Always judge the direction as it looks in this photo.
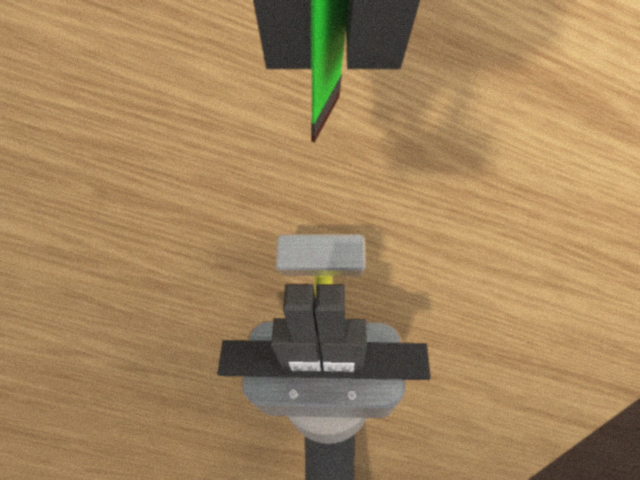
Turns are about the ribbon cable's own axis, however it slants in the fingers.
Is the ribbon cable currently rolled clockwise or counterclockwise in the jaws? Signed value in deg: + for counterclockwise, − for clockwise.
-26
